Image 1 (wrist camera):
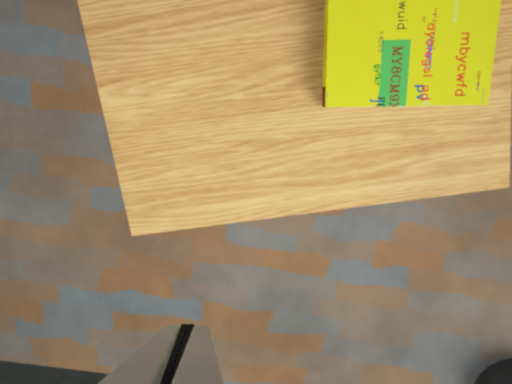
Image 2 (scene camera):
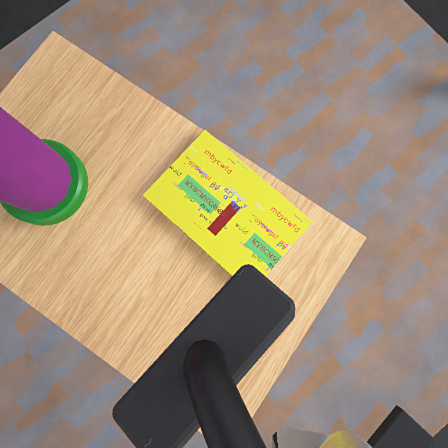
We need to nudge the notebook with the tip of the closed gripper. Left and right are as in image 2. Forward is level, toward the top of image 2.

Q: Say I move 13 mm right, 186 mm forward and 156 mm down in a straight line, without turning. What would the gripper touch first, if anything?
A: The notebook
